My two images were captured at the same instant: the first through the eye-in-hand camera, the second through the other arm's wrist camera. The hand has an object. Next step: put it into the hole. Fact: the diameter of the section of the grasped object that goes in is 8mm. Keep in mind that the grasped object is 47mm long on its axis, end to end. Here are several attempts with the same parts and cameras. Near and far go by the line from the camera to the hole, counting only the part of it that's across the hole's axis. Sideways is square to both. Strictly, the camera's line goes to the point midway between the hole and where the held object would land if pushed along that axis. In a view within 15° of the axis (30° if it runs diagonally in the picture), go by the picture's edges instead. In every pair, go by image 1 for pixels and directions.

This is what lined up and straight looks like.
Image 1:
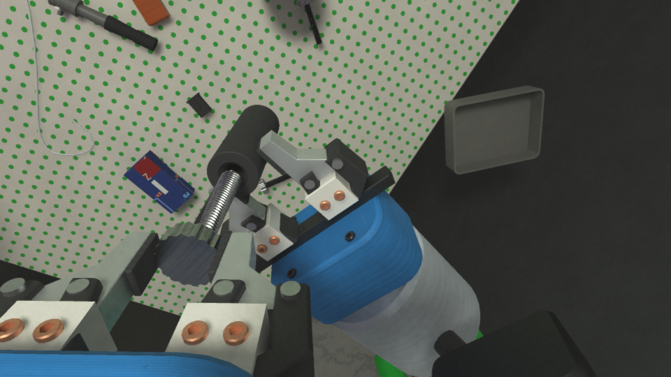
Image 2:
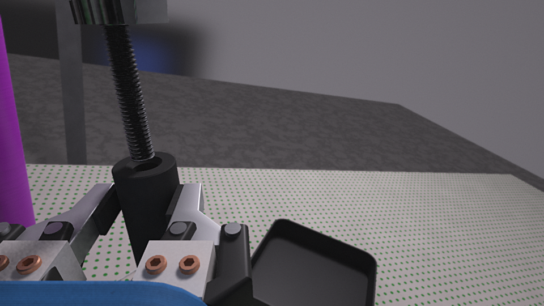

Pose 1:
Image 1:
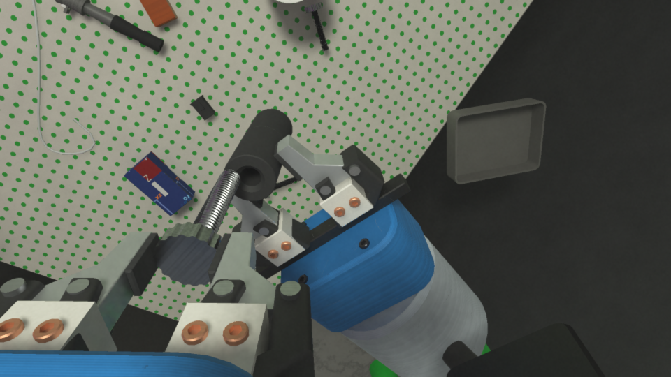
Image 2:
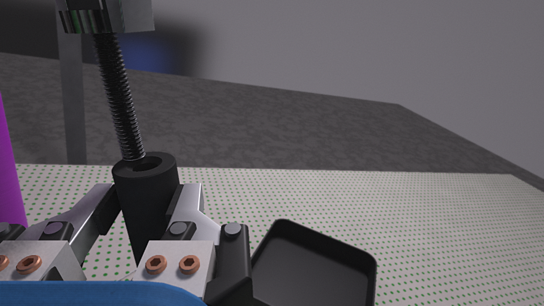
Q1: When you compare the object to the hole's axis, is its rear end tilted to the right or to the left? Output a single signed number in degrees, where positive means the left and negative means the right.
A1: -1
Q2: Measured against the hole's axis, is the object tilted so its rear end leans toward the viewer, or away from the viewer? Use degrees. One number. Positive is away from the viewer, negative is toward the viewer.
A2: 1
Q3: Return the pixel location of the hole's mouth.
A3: [249, 179]

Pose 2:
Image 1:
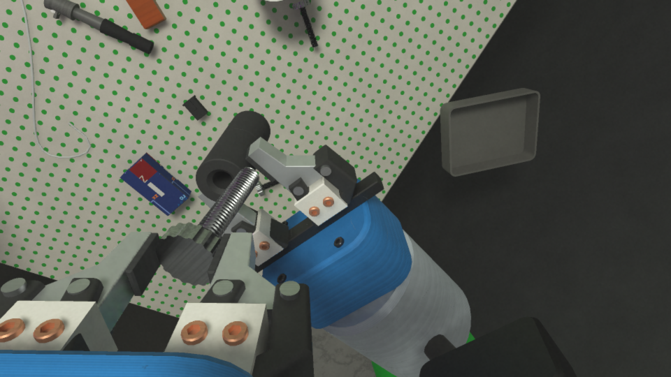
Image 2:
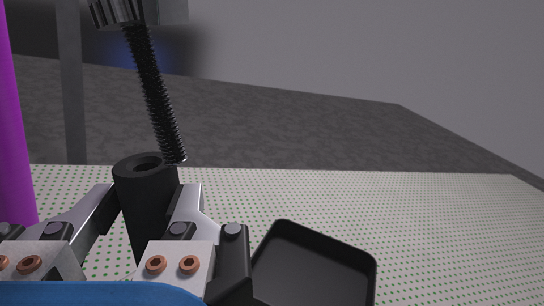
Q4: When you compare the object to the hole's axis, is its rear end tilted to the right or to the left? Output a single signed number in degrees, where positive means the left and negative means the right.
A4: 7
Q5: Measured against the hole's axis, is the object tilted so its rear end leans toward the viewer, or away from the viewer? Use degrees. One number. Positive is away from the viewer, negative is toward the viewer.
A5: 7
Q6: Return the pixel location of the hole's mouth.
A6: [221, 182]

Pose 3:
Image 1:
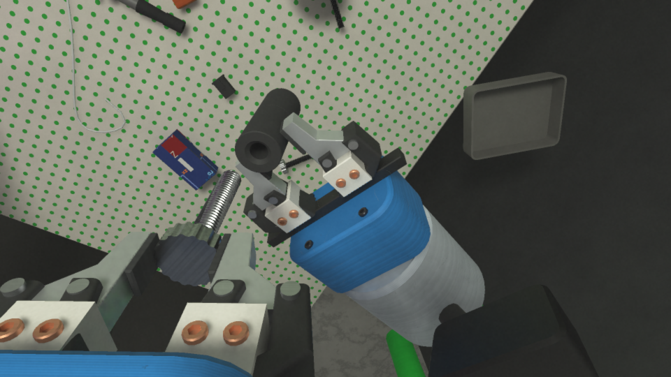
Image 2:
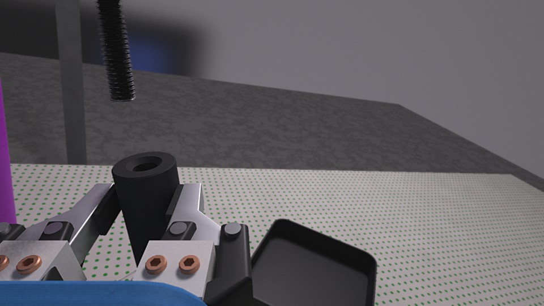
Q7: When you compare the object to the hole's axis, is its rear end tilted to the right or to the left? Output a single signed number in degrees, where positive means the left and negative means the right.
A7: -1
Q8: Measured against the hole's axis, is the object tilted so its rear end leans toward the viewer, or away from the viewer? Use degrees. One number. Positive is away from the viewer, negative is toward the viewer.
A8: -4
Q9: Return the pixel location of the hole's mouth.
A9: [257, 153]

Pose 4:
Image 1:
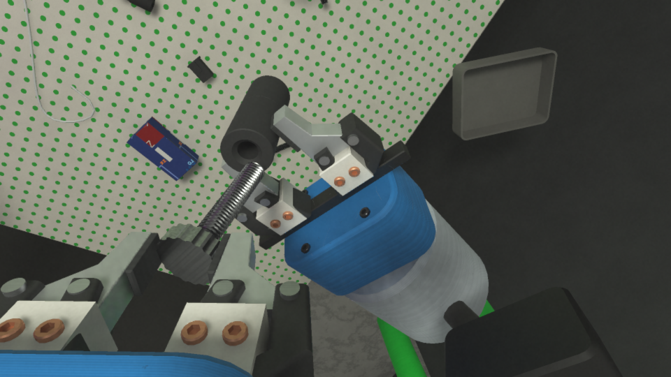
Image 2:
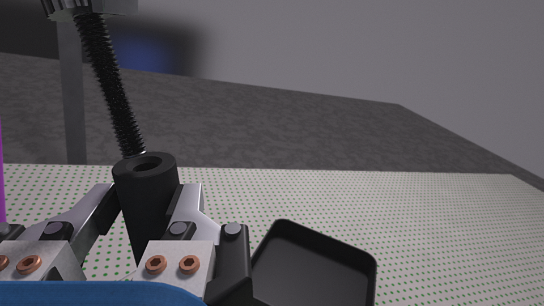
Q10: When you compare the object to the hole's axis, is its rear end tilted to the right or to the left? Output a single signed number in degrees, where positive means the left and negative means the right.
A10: 12
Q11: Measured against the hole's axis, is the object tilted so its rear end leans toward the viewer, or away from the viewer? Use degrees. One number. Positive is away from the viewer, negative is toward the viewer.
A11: 6
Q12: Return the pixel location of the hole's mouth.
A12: [246, 152]
